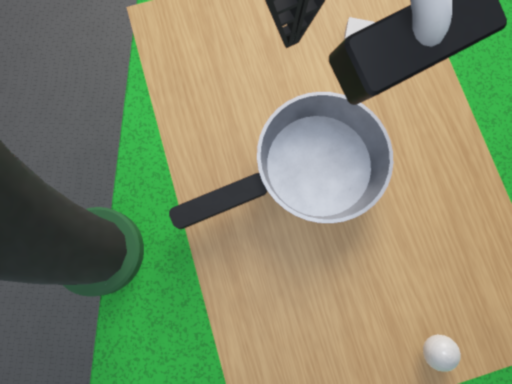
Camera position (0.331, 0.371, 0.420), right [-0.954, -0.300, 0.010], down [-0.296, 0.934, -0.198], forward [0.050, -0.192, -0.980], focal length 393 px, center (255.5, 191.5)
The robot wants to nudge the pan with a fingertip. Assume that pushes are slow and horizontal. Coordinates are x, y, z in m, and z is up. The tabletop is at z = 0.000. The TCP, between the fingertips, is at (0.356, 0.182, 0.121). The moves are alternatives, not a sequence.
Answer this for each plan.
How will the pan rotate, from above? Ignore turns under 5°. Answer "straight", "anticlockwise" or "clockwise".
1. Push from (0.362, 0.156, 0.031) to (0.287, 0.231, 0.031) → clockwise
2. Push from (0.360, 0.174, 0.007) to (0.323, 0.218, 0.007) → straight
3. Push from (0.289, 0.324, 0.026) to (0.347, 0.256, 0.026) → clockwise
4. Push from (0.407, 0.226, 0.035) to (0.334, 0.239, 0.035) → straight
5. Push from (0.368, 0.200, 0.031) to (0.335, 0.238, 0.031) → anticlockwise
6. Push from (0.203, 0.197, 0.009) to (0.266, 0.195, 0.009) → anticlockwise
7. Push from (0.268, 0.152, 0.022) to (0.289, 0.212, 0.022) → straight
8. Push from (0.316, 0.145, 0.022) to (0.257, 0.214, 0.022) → clockwise
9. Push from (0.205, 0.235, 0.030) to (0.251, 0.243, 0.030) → straight
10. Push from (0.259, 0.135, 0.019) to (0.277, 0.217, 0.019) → clockwise
